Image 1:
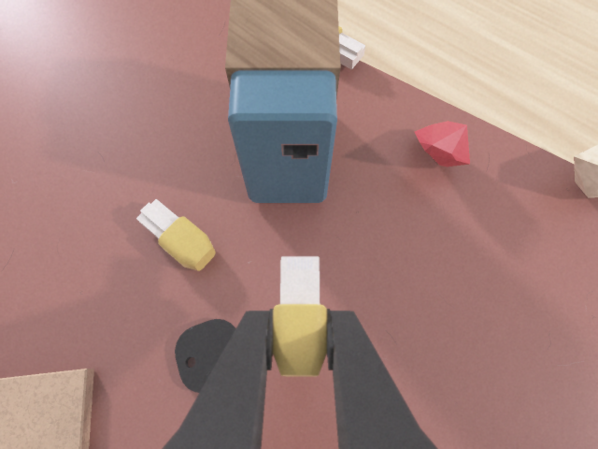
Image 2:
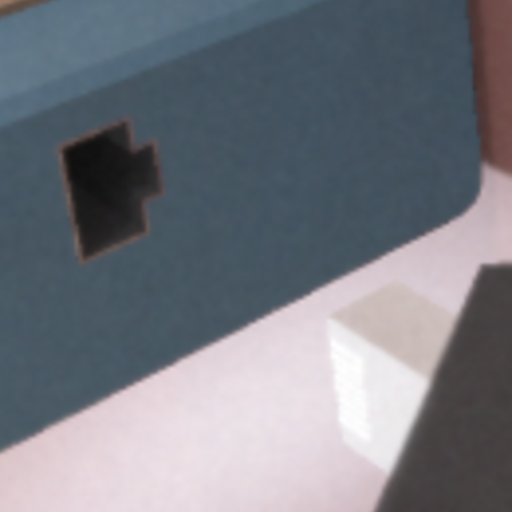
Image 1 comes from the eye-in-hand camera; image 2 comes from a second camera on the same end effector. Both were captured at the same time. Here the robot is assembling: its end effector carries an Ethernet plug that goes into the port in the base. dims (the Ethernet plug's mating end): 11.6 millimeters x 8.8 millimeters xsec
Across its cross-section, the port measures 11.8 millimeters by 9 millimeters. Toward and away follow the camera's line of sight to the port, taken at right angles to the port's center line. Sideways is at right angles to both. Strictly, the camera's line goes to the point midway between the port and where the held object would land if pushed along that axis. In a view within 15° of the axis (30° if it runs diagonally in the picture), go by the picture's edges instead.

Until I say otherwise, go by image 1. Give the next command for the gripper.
It's lined up and straight, so slide it straight in.
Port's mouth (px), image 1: (300, 150)
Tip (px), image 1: (300, 259)
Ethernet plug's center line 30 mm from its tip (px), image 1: (299, 360)
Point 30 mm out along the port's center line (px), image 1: (300, 231)
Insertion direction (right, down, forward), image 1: [0.00, -0.93, 0.37]
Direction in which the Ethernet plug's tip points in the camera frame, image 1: [0.00, -0.93, 0.37]
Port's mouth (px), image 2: (104, 190)
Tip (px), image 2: (367, 359)
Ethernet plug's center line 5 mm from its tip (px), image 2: (407, 385)
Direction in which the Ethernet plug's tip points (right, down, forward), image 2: [-0.69, -0.27, 0.67]
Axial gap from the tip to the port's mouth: 39.5 mm
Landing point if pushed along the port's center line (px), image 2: (104, 190)
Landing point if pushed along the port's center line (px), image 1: (300, 150)

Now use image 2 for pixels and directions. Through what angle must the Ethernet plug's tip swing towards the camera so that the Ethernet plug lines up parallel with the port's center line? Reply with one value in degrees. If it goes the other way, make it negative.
0
